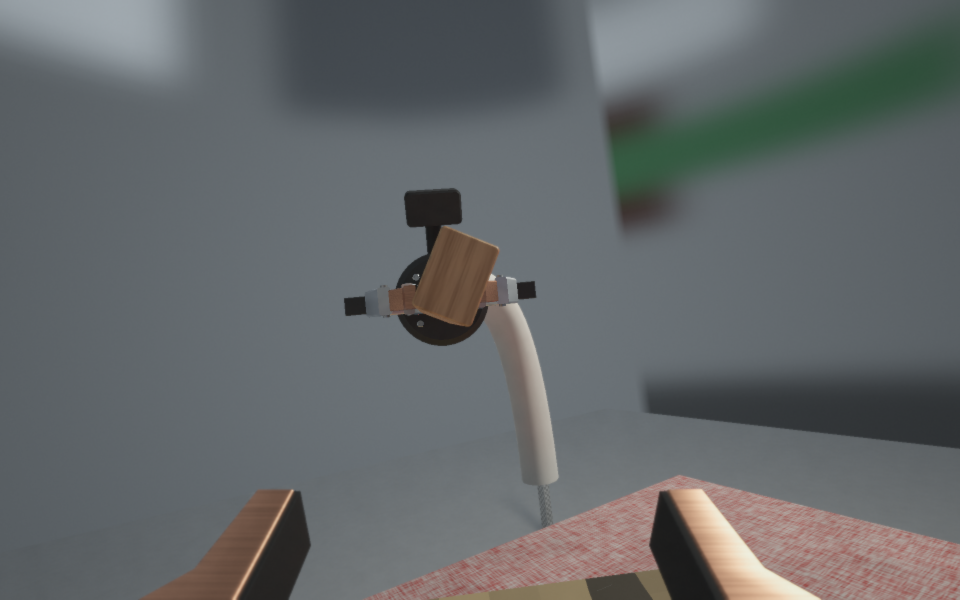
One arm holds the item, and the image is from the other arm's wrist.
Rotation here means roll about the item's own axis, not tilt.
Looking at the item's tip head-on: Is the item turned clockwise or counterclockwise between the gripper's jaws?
clockwise

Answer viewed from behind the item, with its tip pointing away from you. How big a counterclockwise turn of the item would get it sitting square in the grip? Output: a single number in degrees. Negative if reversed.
-26

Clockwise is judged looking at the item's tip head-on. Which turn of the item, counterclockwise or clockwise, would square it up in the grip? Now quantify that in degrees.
counterclockwise, 26°
